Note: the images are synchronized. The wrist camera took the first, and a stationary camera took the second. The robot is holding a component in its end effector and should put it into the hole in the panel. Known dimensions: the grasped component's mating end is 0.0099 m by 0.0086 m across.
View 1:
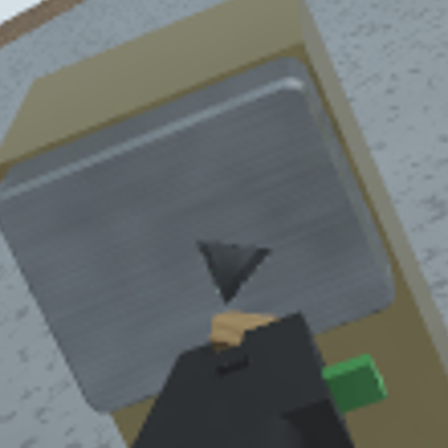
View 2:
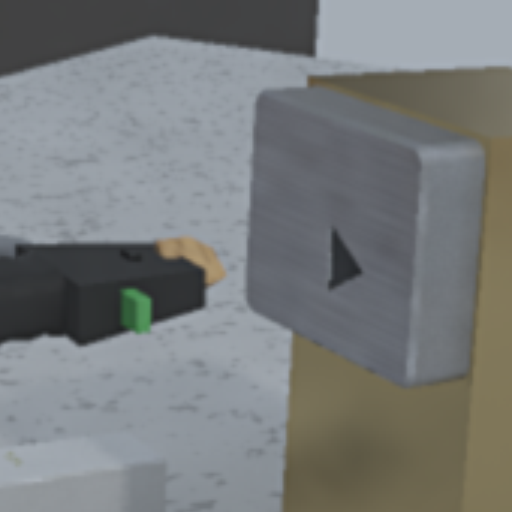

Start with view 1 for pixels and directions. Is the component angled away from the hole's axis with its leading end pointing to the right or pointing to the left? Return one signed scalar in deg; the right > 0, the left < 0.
+3
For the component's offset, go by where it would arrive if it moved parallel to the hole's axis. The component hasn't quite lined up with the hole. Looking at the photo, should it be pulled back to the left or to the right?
It should be pulled back to the left.
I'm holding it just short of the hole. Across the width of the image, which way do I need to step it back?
To the left.
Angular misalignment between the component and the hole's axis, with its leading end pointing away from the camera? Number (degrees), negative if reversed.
-5
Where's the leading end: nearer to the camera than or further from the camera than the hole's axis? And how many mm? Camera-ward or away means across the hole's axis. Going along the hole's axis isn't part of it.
nearer, 4.2 mm
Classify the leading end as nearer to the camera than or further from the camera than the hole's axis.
nearer
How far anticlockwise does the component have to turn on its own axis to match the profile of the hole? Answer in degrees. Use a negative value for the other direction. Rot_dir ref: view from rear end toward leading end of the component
-1
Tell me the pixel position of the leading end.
(252, 325)
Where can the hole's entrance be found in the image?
(231, 266)
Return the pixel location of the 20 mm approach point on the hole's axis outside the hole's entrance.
(228, 334)
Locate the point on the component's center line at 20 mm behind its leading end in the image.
(243, 426)
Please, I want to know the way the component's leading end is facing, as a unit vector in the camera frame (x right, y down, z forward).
[0.07, -0.30, 0.95]
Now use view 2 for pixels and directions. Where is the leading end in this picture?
(217, 269)
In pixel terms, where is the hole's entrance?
(340, 262)
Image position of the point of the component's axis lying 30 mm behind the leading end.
(25, 296)
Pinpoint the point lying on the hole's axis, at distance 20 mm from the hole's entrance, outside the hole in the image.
(231, 275)
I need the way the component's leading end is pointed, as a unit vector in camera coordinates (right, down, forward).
[0.84, -0.11, 0.53]
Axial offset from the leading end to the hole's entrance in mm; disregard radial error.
25.1 mm
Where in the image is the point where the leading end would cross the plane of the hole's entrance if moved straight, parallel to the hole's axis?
(356, 254)
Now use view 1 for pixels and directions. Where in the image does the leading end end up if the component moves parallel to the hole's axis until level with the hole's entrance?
(252, 240)
